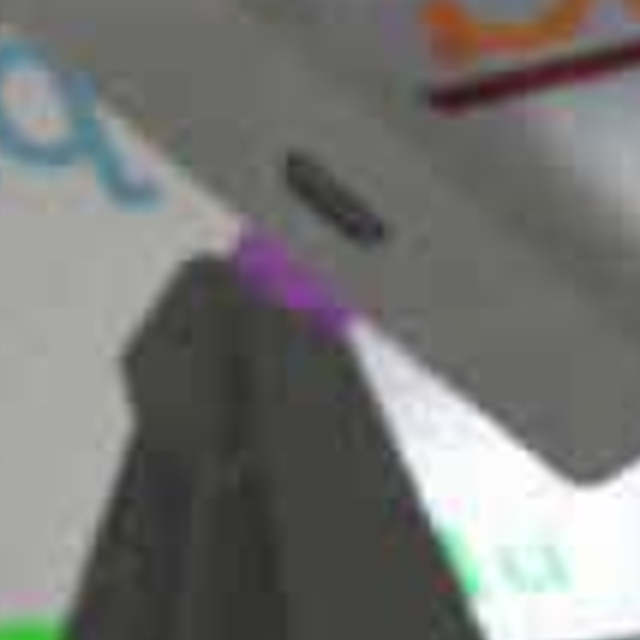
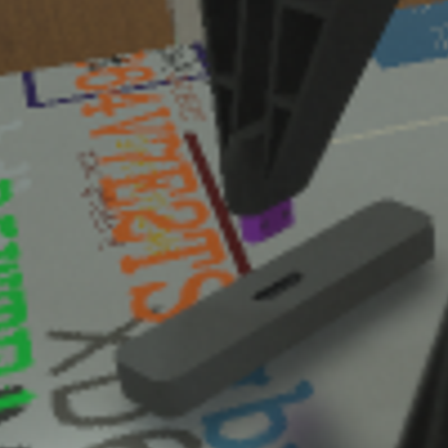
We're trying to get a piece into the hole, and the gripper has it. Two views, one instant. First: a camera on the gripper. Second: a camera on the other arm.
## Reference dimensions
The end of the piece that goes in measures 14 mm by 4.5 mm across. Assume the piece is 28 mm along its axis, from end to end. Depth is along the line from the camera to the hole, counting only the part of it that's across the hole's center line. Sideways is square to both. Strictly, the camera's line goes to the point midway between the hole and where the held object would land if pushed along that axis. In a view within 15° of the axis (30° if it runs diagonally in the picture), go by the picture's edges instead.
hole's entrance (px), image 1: [332, 202]
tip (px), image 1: [290, 280]
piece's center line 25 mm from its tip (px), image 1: [207, 434]
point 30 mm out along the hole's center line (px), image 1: [246, 363]
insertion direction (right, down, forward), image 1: [0.29, -0.50, 0.82]
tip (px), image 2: [271, 231]
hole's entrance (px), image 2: [279, 286]
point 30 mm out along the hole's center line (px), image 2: [264, 179]
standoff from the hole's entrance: 15.7 mm
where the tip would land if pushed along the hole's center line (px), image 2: [279, 286]
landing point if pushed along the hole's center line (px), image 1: [331, 202]
